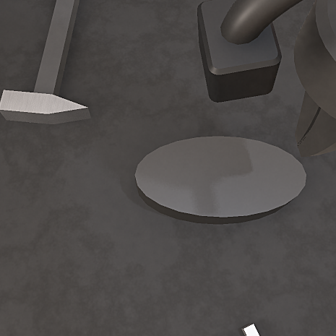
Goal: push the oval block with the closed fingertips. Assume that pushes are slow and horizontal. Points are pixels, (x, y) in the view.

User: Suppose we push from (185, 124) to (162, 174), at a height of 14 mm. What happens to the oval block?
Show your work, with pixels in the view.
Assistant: In the view, it goes mostly down.
The center of mass is at (218, 180).
The push's line passes left of the center of mass.
Pushing down, left of the center of mass, turns it counterclockwise.
Answer: It slides, and turns counterclockwise by about 25° (seen from above).
